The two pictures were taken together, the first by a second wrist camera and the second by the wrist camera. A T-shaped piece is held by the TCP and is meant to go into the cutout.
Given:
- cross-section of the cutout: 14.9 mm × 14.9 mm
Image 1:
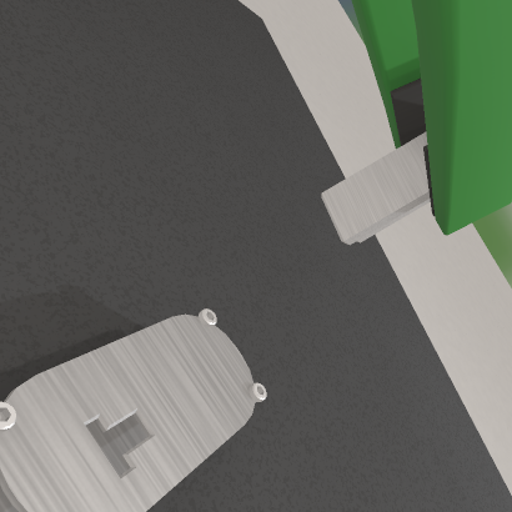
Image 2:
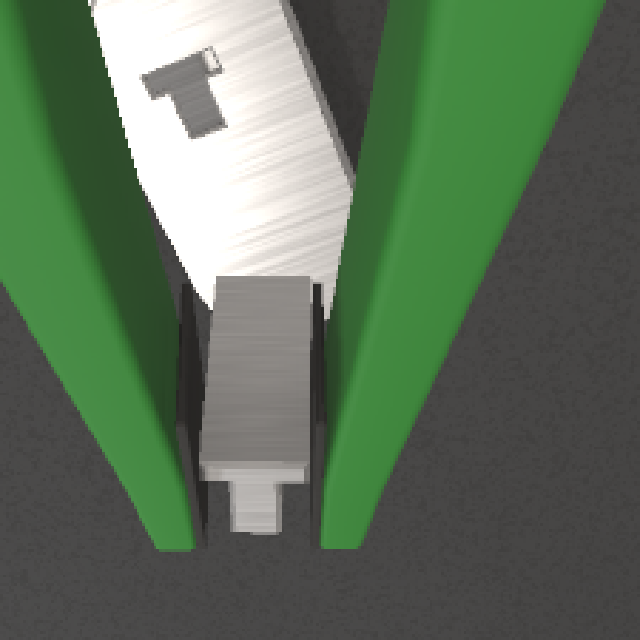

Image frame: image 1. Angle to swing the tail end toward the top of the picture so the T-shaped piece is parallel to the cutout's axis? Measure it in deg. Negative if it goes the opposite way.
+5

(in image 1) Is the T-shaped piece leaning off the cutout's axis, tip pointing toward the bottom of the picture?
no

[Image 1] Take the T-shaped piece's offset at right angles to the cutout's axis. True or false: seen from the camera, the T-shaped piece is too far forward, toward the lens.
False

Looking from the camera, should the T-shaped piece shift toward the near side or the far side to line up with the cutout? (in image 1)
Near side

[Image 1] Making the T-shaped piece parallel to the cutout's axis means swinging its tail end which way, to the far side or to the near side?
near side

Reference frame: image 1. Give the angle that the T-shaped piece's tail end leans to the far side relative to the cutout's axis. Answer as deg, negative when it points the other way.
+7

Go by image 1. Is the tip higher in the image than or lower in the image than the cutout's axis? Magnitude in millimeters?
higher, 11.9 mm

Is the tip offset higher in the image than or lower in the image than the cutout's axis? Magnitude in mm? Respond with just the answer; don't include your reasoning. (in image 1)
higher, 11.9 mm

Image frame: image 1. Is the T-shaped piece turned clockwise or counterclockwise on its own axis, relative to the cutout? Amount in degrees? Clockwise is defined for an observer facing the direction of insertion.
clockwise, 21°
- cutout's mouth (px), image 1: (125, 435)
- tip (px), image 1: (342, 226)
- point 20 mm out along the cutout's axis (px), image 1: (184, 394)
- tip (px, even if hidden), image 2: (264, 310)
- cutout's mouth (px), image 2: (192, 98)
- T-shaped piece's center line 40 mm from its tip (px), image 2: (255, 499)
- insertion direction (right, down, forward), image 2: [-0.01, -0.66, 0.75]
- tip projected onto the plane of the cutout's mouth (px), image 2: (268, 122)
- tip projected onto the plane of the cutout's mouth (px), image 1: (126, 379)

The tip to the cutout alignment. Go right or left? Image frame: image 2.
left

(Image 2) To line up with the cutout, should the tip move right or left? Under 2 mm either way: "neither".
left
